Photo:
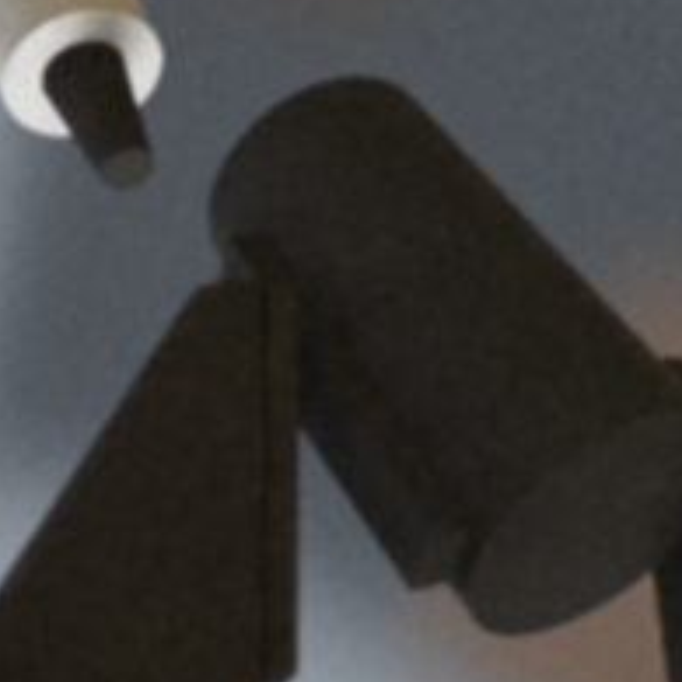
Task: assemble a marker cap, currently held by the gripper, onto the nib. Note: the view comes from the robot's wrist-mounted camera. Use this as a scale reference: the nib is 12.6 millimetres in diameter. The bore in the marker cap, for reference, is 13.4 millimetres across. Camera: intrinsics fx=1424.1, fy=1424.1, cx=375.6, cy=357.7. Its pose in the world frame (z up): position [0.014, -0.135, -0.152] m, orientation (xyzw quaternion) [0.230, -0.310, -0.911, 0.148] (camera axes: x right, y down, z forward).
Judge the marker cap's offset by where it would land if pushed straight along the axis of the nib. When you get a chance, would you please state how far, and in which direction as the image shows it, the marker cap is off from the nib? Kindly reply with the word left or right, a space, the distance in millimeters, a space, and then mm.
right 11.0 mm
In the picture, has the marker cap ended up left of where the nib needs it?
No
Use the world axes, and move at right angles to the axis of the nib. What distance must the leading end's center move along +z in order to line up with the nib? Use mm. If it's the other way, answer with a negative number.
3.9
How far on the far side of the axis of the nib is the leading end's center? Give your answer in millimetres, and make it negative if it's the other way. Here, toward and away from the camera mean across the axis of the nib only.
2.6
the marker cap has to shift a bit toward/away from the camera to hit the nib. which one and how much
toward, 2.6 mm
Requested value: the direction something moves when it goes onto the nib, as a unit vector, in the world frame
[0.00, 1.00, 0.00]
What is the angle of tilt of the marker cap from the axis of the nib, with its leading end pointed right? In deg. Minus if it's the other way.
-7
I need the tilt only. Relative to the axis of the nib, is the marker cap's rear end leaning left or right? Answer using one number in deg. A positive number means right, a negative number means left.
7
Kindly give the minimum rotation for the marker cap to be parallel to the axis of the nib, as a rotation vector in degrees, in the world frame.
[-10, 0, 2]
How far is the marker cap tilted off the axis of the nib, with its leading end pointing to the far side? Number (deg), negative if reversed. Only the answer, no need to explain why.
7
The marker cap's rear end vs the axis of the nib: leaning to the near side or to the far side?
Near side
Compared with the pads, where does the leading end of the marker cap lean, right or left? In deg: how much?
Left, 21 deg
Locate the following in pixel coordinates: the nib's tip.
(127, 169)
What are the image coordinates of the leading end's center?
(320, 183)
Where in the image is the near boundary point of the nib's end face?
(117, 153)
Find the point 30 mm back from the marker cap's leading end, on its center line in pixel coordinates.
(577, 498)
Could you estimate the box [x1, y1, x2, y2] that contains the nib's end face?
[100, 149, 154, 190]
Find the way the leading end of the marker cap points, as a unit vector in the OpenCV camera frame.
[-0.49, -0.64, 0.59]
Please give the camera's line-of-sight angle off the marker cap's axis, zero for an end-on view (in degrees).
47 deg
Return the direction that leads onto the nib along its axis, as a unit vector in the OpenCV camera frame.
[-0.41, -0.76, 0.50]
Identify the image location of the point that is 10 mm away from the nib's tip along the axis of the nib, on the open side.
(179, 280)
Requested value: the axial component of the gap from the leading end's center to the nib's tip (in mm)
6.2 mm
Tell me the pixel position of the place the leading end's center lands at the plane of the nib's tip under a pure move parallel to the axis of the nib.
(284, 119)
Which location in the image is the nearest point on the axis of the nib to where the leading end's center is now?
(159, 237)
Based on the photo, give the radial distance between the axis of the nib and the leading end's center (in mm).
11.3 mm
